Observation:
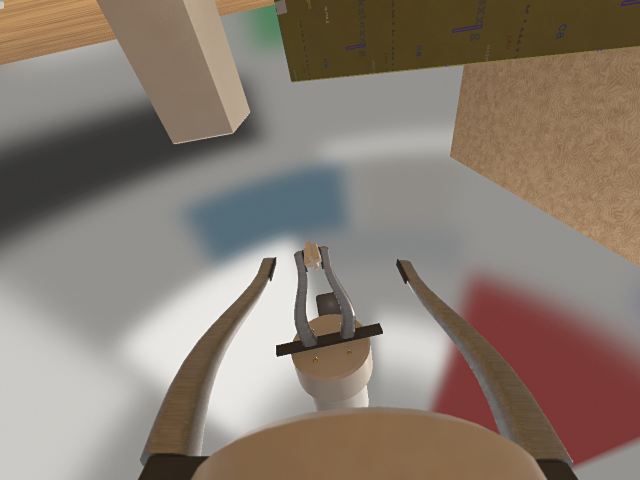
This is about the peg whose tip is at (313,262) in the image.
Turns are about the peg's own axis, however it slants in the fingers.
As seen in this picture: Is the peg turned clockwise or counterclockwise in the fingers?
counterclockwise
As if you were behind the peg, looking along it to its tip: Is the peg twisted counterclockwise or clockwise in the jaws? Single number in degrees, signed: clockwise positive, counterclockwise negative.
+18
